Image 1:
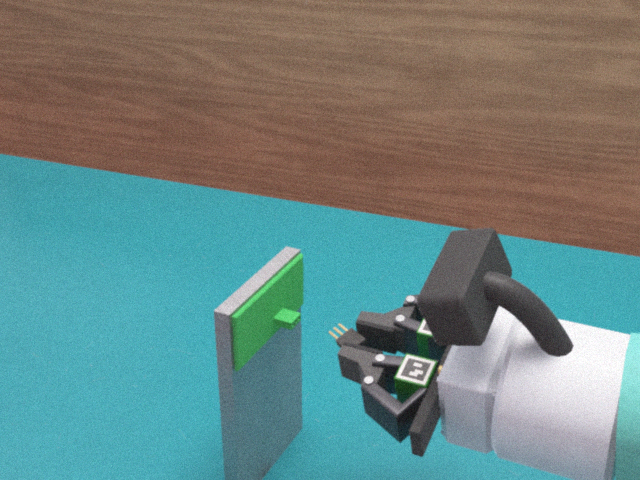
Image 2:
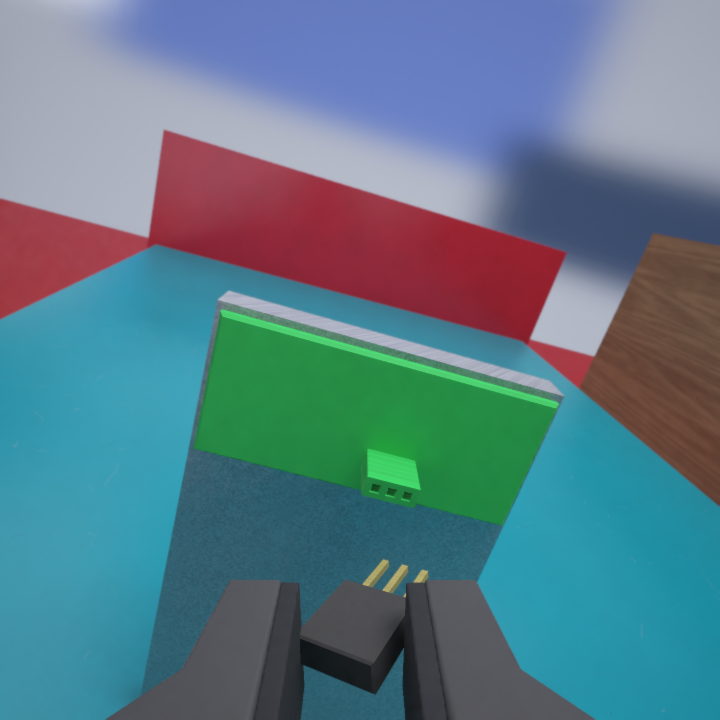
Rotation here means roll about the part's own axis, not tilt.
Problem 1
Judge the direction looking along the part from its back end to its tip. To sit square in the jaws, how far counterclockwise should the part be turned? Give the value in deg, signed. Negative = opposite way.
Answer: -4

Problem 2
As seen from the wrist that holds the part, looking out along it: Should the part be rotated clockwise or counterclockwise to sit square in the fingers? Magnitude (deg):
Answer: 4° clockwise

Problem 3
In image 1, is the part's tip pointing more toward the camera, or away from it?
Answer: away
